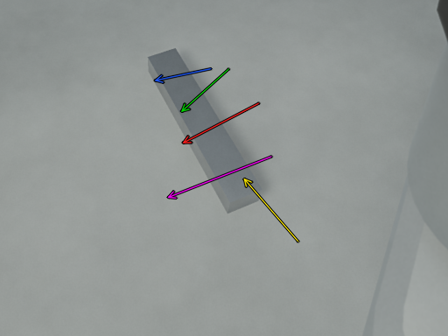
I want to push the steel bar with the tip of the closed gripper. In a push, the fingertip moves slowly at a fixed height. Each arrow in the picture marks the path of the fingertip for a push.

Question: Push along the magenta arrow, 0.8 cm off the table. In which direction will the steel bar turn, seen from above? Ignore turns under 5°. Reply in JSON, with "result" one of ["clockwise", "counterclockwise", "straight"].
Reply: {"result": "clockwise"}

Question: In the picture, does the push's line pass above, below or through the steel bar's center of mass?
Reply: Below it

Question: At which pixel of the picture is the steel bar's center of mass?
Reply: (199, 124)

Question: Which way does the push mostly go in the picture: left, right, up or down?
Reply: left
